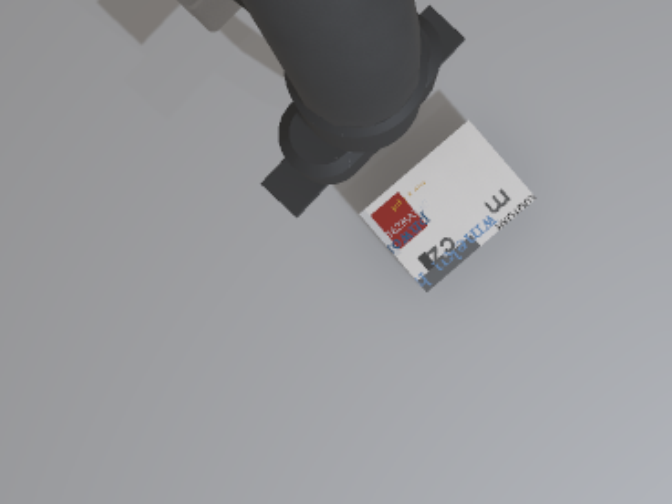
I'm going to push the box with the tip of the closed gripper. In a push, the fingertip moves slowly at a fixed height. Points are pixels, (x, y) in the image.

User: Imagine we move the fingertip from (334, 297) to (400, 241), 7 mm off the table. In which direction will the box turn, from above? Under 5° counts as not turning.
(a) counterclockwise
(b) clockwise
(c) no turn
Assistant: c
